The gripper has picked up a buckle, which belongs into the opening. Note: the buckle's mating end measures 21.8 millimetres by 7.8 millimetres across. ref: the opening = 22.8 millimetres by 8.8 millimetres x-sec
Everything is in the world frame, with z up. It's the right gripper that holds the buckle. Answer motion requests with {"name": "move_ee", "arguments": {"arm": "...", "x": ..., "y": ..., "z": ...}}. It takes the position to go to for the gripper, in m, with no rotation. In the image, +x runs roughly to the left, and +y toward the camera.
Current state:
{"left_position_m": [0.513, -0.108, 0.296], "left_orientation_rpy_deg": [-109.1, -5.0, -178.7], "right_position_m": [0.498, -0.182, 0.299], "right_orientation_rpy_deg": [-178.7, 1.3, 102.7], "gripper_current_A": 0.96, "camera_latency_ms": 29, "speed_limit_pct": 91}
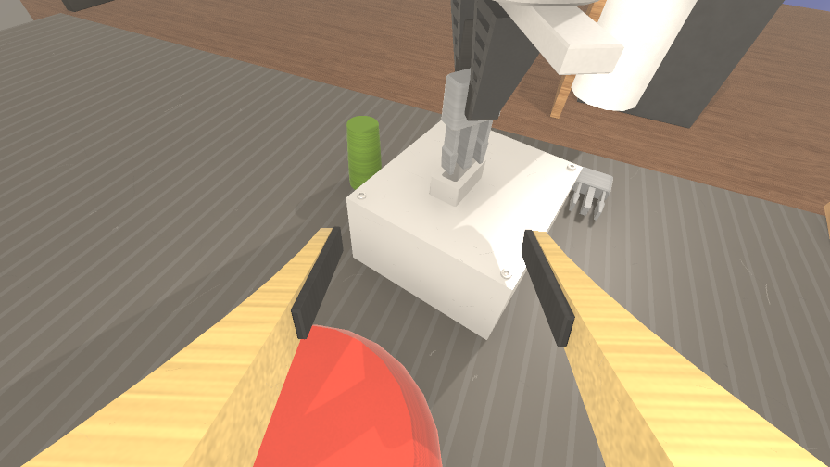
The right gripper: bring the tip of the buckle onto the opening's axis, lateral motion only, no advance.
{"name": "move_ee", "arguments": {"arm": "right", "x": 0.498, "y": -0.188, "z": 0.299}}

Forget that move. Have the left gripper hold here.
{"name": "move_ee", "arguments": {"arm": "left", "x": 0.513, "y": -0.108, "z": 0.296}}

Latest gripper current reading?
0.96 A
